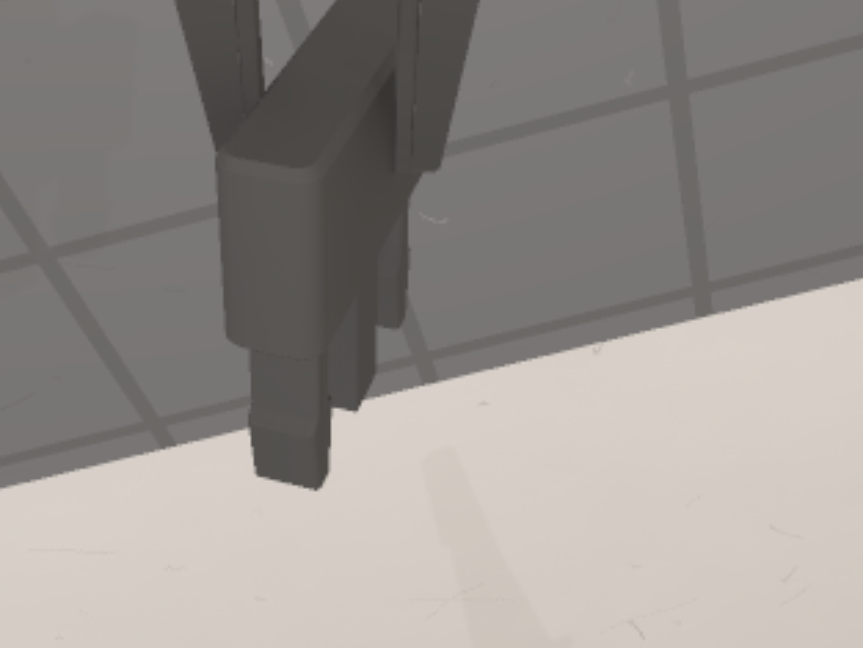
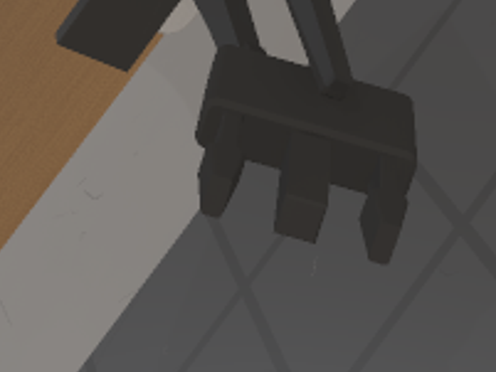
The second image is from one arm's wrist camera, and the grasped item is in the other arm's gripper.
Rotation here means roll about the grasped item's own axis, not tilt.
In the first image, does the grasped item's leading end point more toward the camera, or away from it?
away
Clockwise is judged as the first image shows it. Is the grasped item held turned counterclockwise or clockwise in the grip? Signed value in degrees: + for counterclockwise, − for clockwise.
-19
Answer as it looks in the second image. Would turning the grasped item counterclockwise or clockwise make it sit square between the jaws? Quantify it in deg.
clockwise, 19 degrees
